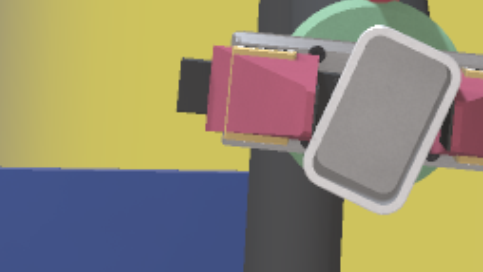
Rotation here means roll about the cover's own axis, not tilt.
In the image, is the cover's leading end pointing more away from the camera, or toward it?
Toward

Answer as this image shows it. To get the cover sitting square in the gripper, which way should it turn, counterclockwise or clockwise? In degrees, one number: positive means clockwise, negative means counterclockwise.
-20

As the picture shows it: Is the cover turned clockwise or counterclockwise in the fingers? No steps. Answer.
Clockwise
